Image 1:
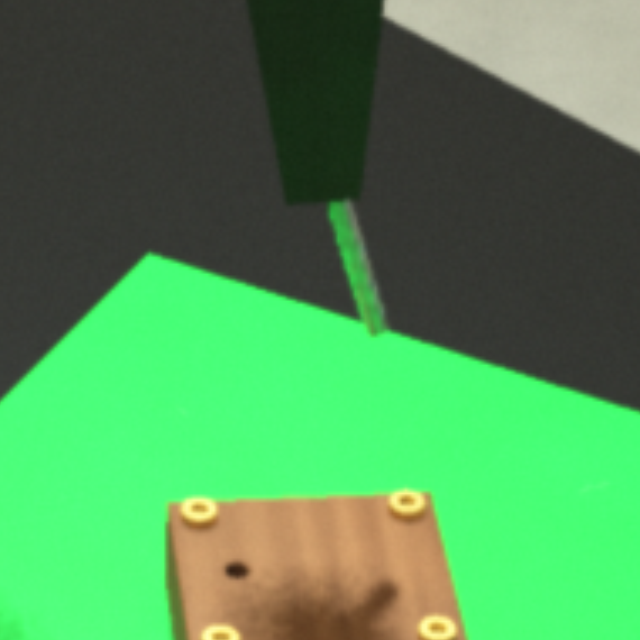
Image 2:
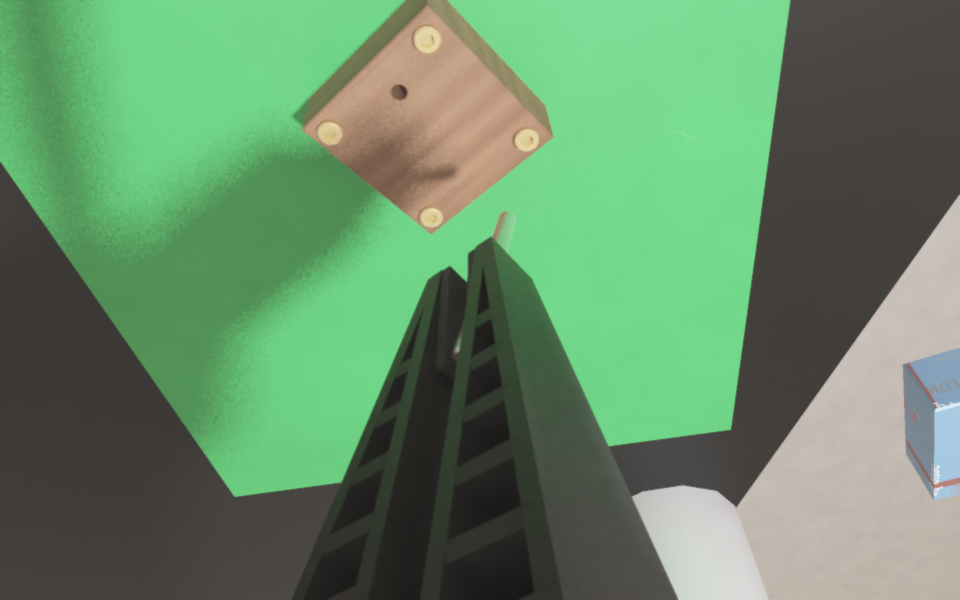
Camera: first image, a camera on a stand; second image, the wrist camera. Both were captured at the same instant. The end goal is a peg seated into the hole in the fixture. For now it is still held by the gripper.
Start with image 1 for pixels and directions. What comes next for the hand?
Swing the peg's back end 17° right and 3° to the far side, pivoting on its tip. Move the peg 22.8 mm left and 15.3 mm to the near side. Then guide it straight in.
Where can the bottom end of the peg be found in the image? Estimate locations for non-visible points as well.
(378, 331)
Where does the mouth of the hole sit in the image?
(237, 569)
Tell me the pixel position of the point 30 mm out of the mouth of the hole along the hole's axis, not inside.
(241, 433)
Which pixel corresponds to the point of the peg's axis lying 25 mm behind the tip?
(342, 214)
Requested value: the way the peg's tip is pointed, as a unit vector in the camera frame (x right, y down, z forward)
[0.23, 0.66, 0.72]
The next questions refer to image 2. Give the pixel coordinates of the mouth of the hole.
(399, 93)
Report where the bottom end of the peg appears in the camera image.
(507, 218)
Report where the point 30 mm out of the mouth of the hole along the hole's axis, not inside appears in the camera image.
(395, 152)
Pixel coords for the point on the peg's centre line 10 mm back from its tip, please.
(502, 235)
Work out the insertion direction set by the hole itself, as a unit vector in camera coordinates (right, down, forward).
[-0.05, -0.67, 0.74]
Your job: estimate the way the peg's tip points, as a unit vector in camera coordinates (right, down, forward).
[0.15, -0.48, 0.86]
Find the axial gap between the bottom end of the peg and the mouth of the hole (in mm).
42.5 mm
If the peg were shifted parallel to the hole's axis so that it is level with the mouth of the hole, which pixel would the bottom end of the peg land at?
(494, 127)
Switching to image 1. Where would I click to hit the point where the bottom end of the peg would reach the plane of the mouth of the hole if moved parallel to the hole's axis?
(364, 525)
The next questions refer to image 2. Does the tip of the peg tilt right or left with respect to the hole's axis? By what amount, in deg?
right, 12°
